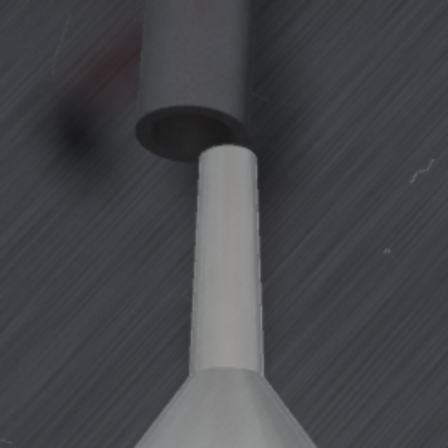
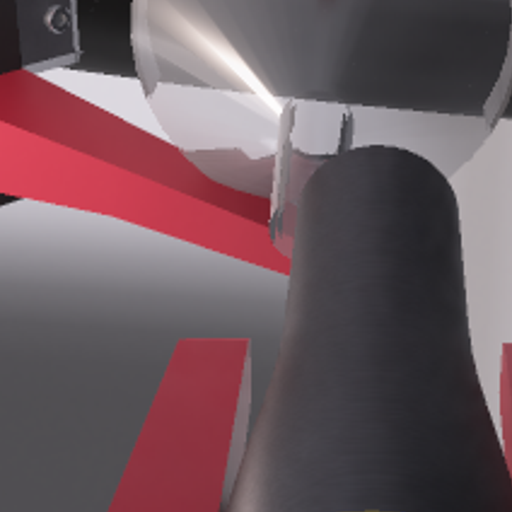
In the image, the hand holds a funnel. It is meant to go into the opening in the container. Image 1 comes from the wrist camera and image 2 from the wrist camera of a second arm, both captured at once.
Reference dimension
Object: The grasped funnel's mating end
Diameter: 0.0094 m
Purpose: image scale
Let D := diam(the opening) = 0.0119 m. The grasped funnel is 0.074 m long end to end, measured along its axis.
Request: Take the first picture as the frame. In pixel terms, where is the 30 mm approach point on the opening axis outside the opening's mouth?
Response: [178, 337]
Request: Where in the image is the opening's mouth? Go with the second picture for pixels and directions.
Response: [377, 218]
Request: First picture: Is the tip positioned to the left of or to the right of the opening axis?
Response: right
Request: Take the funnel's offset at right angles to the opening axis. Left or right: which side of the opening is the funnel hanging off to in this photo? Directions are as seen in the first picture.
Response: right
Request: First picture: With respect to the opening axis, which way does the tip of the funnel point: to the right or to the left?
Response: left
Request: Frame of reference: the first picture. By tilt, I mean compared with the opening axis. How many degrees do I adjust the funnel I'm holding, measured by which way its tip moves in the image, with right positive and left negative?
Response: 2.7°
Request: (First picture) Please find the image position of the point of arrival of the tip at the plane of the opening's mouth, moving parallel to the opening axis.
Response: [231, 108]
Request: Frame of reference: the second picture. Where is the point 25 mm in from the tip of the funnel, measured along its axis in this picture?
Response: [314, 141]
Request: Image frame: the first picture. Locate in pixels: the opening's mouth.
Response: [192, 136]
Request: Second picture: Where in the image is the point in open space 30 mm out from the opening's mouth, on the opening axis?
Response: [379, 99]
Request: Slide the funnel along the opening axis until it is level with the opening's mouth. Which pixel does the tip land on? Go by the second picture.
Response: [300, 265]
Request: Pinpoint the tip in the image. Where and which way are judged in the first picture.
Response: [228, 159]
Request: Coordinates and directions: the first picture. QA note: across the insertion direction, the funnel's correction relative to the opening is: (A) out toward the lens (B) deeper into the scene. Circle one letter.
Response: B
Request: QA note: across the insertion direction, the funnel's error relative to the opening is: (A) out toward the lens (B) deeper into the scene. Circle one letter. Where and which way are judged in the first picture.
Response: A
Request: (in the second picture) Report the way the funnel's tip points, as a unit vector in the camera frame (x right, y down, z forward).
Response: [-0.02, 0.44, -0.90]
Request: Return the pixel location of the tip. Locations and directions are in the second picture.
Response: [304, 230]
